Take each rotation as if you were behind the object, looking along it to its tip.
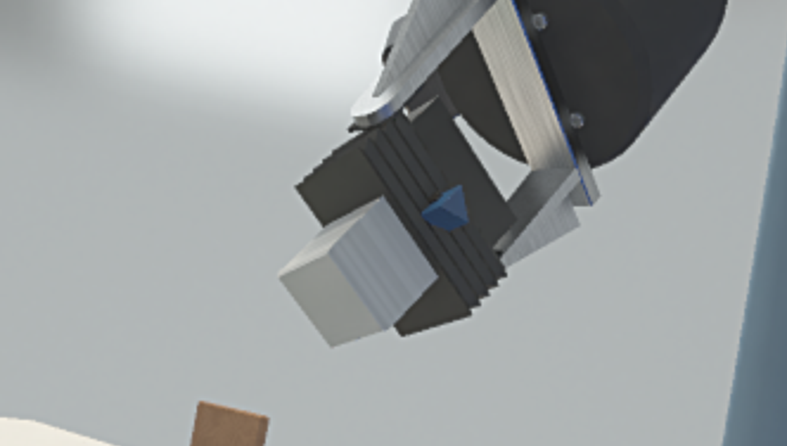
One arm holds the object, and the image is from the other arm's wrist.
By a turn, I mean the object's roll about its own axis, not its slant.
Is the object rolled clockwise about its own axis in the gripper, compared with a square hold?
yes

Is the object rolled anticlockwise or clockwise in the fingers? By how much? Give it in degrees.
16° clockwise
